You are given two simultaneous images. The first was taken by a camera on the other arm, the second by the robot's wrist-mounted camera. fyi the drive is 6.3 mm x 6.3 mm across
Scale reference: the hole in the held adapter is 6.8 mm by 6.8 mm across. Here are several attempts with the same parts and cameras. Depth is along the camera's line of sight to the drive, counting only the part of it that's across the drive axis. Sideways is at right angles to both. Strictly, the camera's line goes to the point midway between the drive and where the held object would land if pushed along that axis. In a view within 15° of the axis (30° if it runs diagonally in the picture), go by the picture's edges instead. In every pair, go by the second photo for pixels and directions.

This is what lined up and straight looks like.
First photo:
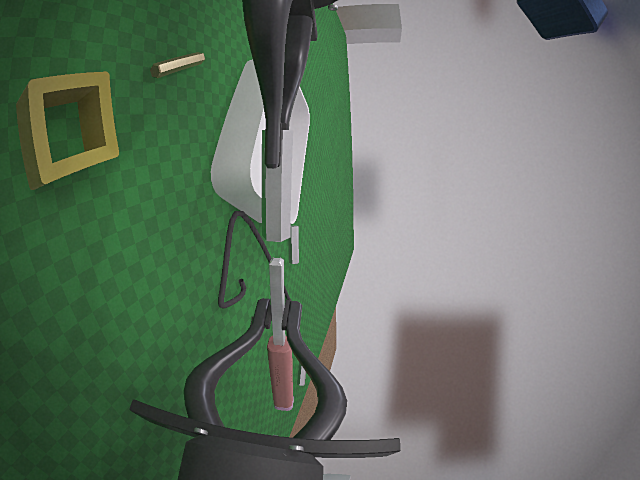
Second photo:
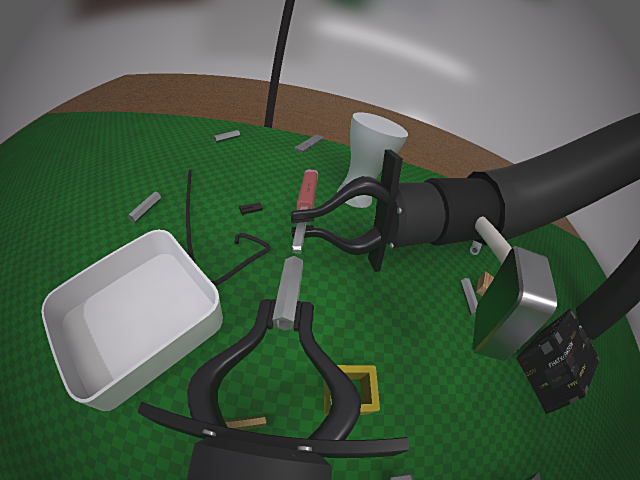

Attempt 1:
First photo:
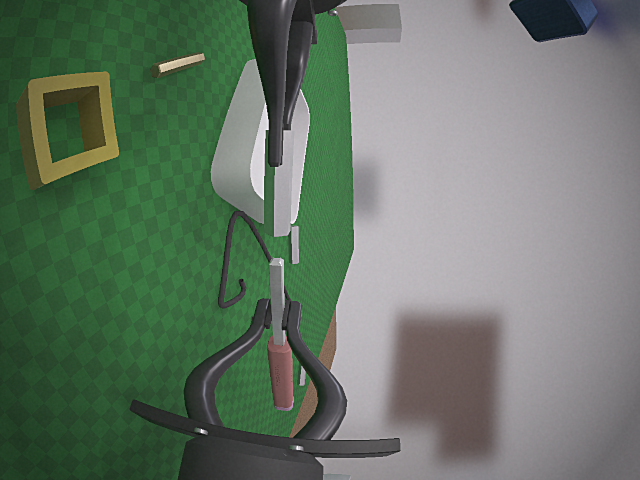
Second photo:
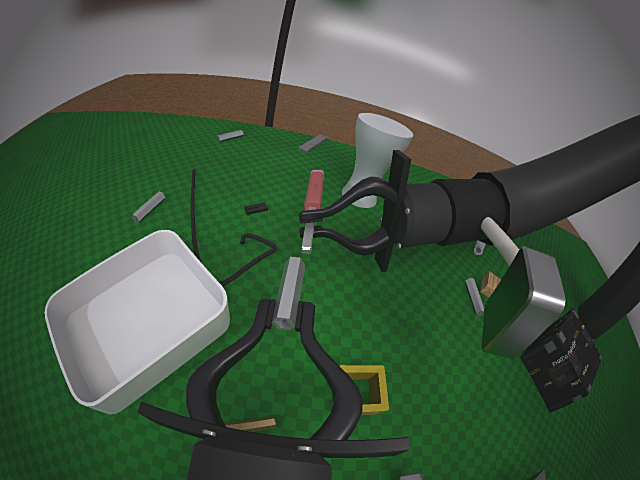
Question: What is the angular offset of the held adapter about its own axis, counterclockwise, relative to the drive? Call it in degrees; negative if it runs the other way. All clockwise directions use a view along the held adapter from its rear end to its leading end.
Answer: +26

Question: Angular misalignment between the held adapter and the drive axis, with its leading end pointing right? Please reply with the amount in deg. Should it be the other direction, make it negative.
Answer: +1

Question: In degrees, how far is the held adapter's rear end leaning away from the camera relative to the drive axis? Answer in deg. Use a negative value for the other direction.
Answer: 0

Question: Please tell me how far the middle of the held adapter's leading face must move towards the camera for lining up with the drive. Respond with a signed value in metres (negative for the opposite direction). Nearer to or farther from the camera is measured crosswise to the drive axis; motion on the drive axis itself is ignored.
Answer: +0.0013
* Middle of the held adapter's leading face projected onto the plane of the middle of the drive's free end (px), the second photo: [297, 251]
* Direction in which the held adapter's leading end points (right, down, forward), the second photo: [0.07, -0.61, 0.79]

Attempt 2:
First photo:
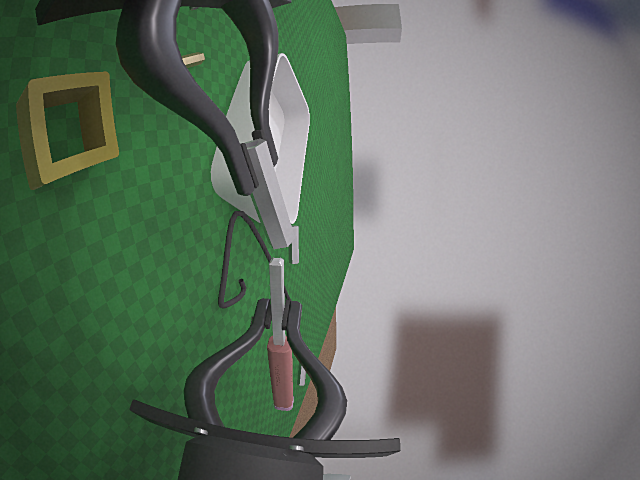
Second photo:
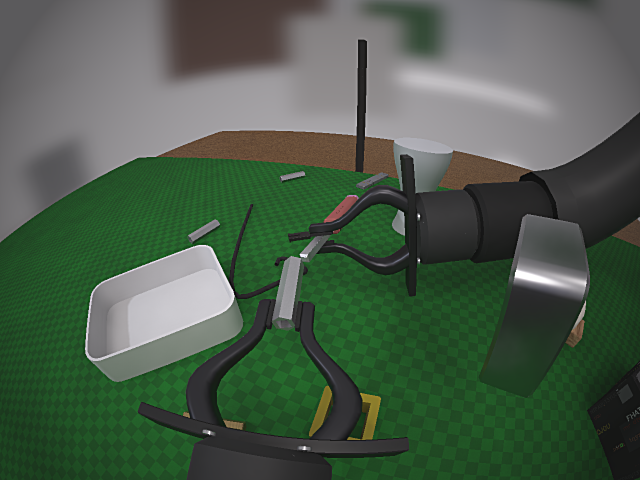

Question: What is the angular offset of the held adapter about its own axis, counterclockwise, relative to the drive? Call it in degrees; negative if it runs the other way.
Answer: +3

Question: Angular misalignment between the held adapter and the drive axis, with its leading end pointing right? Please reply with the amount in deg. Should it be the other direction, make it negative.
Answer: -21

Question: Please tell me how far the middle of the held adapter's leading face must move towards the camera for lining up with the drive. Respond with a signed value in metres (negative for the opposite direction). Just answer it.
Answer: -0.0002
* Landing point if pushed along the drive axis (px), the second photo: [300, 256]
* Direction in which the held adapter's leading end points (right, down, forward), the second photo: [0.05, -0.61, 0.79]

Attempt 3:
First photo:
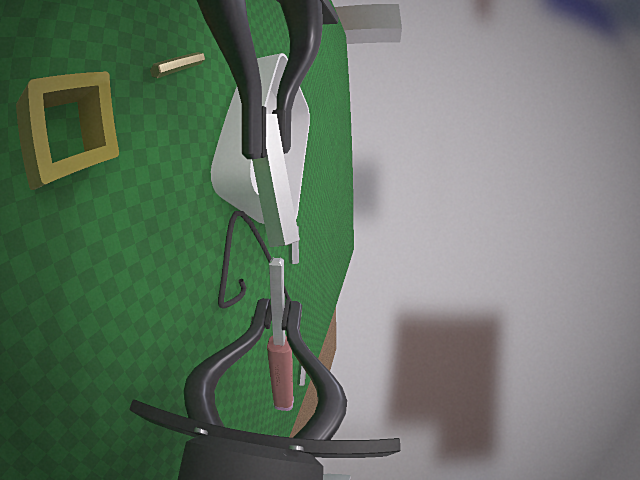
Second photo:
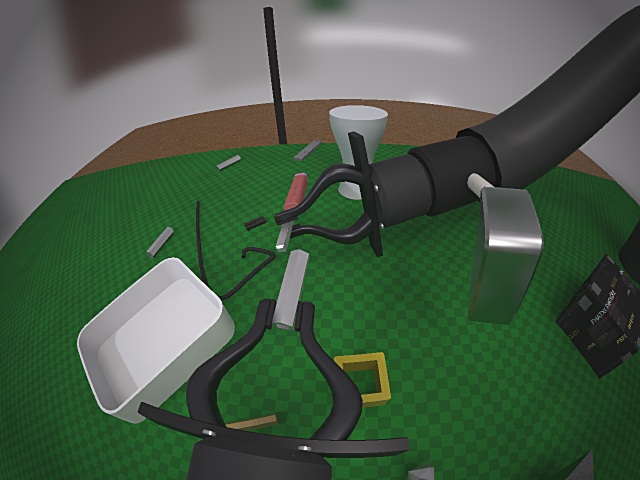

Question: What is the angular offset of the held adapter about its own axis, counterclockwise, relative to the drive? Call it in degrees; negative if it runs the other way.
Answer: -15

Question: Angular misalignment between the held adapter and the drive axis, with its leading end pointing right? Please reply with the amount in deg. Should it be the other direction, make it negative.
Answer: +2

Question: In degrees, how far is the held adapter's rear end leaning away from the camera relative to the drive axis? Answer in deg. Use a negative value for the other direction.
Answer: +17

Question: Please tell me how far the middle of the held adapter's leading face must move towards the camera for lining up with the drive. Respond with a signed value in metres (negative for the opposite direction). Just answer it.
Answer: -0.0151
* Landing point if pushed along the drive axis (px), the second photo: [303, 238]
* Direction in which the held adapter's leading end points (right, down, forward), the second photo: [0.16, -0.78, 0.60]
